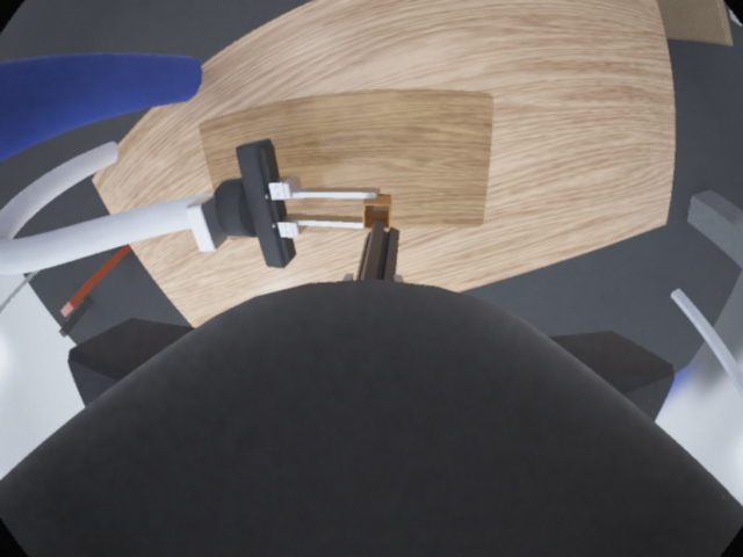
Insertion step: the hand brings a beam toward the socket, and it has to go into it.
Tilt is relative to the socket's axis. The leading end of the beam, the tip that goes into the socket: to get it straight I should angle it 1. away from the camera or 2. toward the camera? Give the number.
1

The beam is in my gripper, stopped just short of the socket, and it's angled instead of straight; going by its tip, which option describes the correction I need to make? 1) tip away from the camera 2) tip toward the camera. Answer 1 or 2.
1

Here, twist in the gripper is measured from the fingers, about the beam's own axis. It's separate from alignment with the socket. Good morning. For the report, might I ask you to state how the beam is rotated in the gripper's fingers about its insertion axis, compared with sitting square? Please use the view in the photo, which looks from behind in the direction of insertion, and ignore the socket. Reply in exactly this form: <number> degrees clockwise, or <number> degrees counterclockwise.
24 degrees clockwise

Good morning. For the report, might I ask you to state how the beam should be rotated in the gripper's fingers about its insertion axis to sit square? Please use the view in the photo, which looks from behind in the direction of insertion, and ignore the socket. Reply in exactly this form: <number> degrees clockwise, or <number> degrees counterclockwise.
24 degrees counterclockwise

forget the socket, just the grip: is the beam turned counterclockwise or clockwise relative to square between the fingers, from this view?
clockwise

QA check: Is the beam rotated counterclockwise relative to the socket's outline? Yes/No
No

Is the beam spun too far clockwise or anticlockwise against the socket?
clockwise

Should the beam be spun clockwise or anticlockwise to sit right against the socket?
anticlockwise

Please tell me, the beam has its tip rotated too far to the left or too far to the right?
Too far to the right.

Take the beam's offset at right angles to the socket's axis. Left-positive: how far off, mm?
-4.2 mm

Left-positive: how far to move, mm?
4.2 mm

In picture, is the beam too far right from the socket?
Yes
